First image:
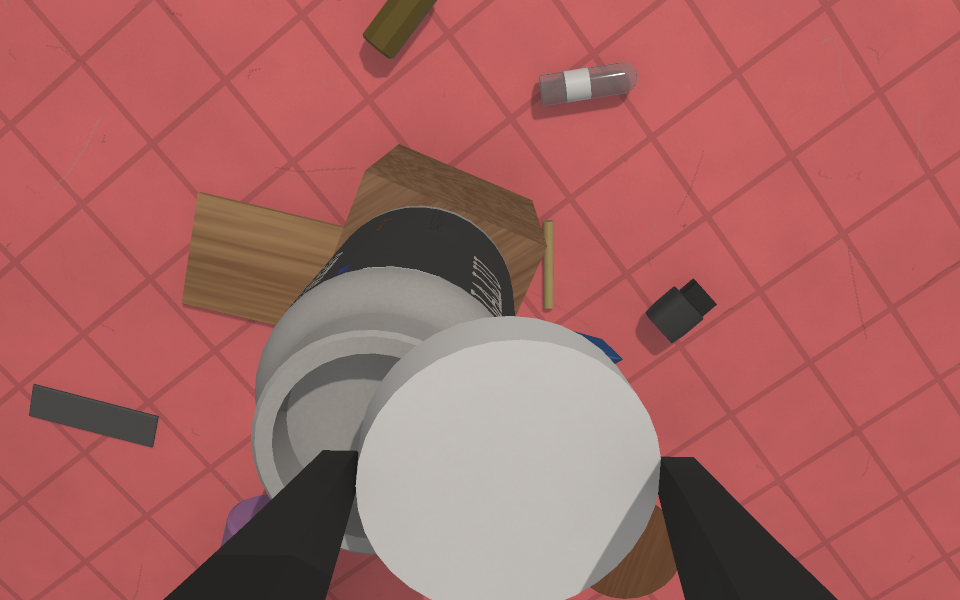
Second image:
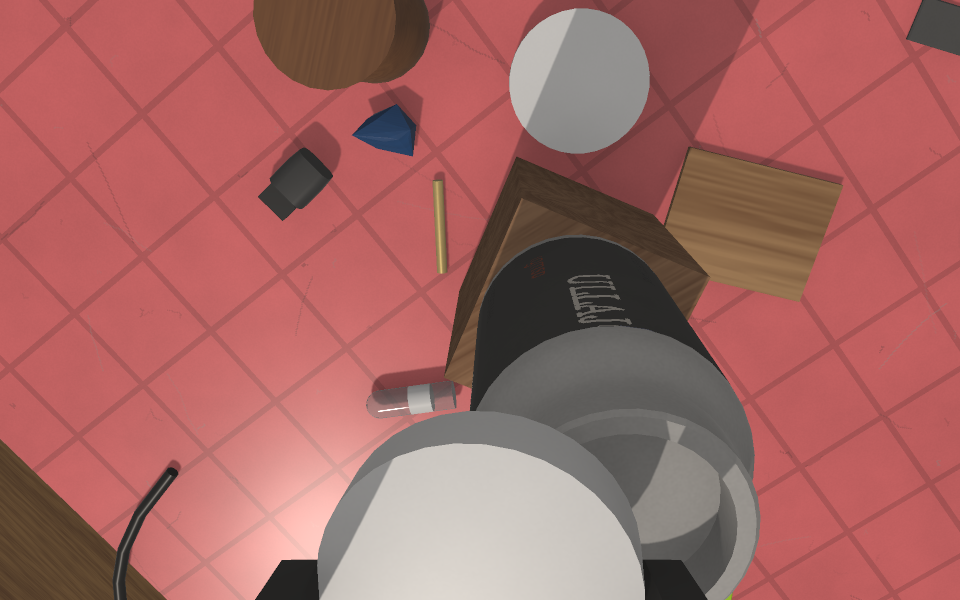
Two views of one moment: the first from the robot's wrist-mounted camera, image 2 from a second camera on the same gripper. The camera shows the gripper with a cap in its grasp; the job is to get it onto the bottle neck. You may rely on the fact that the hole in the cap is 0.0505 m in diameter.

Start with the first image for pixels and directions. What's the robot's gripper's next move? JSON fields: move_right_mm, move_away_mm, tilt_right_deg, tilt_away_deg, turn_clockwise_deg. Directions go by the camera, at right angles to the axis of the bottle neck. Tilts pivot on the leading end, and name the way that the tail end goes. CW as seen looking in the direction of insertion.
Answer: {"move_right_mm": -25.1, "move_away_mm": 5.4, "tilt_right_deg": -7, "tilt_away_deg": -1, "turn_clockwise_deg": 0}

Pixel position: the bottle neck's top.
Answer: [373, 449]

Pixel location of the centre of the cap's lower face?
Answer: [501, 450]

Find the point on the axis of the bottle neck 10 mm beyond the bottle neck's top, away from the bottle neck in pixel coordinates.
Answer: [366, 473]

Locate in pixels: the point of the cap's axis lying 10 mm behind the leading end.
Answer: [508, 475]

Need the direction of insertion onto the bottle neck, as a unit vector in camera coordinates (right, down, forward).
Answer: [0.01, -0.28, 0.96]

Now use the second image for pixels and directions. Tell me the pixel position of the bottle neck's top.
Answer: [626, 533]

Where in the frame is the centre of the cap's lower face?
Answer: [487, 550]

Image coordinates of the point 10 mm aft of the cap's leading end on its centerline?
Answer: [479, 583]

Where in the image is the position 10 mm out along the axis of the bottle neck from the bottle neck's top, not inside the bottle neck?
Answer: [634, 566]

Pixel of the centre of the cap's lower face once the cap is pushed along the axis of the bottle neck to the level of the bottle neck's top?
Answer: [487, 540]

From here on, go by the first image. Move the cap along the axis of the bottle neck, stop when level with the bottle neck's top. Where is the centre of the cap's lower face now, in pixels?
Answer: [501, 442]

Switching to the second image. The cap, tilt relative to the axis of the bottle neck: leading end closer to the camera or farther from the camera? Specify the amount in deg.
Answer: 2 degrees farther

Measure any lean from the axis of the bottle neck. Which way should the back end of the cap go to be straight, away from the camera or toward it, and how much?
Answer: Away from the camera, 2 degrees.
